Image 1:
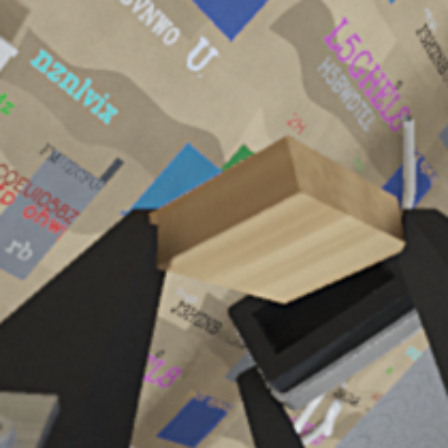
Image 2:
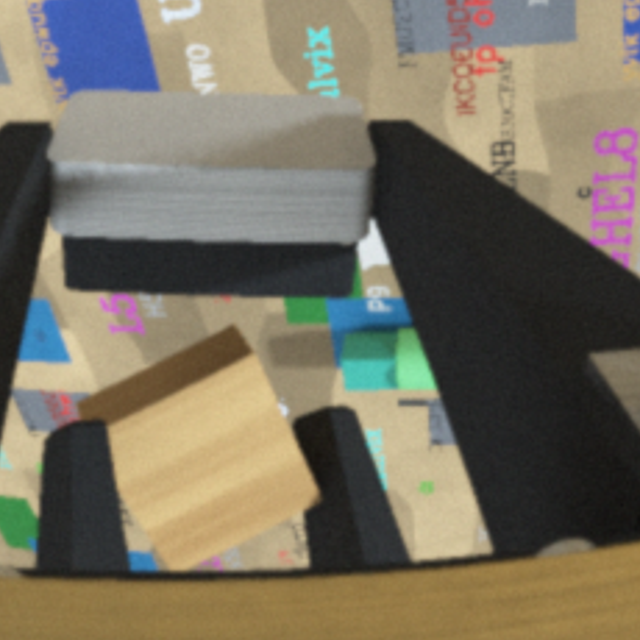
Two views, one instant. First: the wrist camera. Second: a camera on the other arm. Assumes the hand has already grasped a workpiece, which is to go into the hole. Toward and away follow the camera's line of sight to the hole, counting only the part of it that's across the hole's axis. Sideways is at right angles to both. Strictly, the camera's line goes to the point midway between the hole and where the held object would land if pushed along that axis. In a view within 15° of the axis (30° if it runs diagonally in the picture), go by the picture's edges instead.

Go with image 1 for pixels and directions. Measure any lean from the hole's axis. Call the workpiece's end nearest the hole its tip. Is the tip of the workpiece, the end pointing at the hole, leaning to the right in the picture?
Yes
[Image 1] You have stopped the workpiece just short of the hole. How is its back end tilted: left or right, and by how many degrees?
Left, 21.6°
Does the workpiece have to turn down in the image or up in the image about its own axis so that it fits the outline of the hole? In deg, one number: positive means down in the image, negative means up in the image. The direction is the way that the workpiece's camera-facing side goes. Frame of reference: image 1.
-19.9
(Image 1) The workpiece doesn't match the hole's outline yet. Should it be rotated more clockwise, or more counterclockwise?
It should be rotated more counterclockwise.
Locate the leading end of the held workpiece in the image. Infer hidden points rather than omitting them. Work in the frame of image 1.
(339, 252)
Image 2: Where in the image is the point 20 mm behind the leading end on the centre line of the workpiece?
(202, 453)
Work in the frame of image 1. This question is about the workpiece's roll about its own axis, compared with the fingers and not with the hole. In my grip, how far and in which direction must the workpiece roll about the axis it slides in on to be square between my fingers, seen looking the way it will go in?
13.8° clockwise
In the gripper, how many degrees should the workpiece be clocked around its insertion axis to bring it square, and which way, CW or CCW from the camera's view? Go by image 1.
13.8° CW
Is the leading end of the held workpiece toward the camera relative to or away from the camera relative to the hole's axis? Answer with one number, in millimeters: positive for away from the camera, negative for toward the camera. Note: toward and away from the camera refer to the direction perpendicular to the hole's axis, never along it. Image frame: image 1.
-4.0
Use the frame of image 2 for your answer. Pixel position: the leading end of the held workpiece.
(162, 379)
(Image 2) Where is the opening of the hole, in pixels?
(210, 255)
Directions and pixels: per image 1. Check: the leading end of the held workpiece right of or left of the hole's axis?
Right
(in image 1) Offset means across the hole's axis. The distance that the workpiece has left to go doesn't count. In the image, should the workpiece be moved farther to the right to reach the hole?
No
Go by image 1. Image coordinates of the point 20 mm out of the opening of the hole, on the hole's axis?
(303, 263)
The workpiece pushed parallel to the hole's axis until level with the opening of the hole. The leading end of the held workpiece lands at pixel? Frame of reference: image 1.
(359, 292)
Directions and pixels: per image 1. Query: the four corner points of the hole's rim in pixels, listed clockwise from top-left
(251, 313), (366, 238), (395, 276), (276, 355)
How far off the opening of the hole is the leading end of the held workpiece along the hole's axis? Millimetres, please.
23.6 mm
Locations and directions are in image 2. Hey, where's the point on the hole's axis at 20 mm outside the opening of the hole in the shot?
(208, 348)
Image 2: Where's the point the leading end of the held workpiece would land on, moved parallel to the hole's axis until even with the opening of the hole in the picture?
(161, 269)
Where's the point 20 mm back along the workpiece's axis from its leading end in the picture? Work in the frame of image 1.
(288, 232)
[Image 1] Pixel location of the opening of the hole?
(322, 295)
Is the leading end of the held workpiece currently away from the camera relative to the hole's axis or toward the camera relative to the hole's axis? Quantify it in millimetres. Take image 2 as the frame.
4.3 mm toward
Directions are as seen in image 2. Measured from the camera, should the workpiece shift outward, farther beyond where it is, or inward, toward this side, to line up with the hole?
Outward
